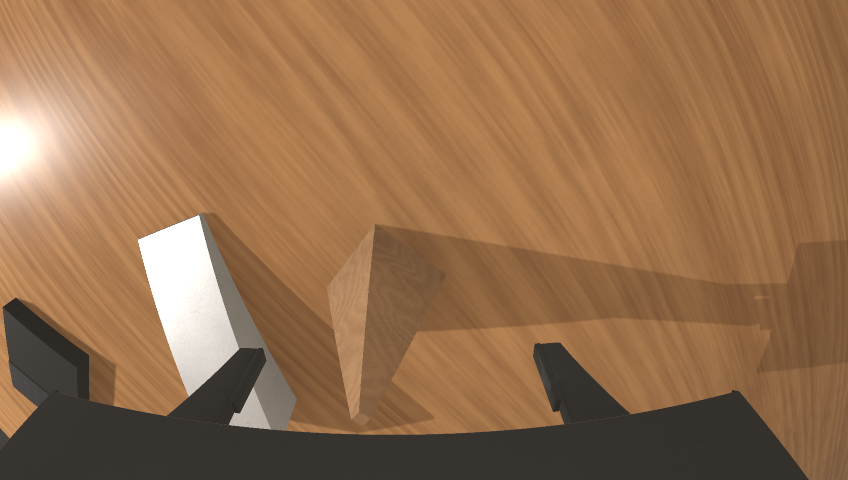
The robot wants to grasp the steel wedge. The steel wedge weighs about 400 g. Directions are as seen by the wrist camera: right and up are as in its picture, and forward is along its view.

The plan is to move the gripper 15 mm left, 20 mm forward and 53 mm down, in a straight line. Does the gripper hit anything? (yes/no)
no
